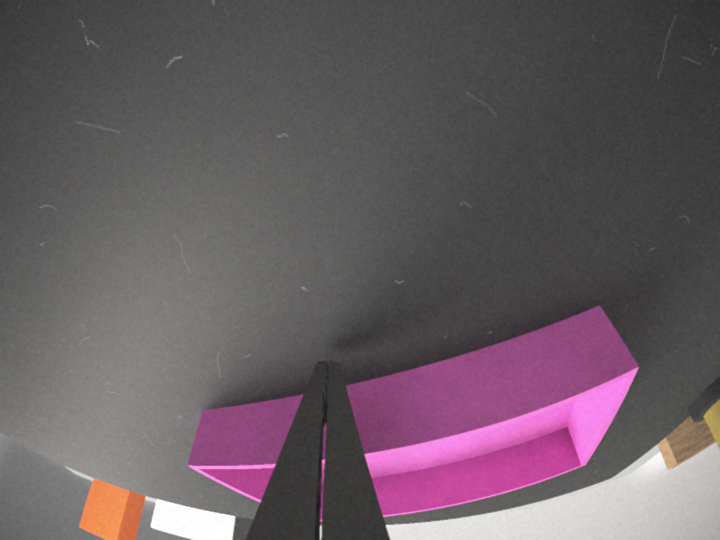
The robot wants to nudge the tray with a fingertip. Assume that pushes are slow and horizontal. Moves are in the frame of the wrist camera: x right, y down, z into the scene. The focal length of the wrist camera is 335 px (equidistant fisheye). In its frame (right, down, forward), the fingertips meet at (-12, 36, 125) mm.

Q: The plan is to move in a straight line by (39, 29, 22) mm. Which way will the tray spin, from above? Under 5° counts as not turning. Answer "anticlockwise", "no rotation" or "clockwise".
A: clockwise
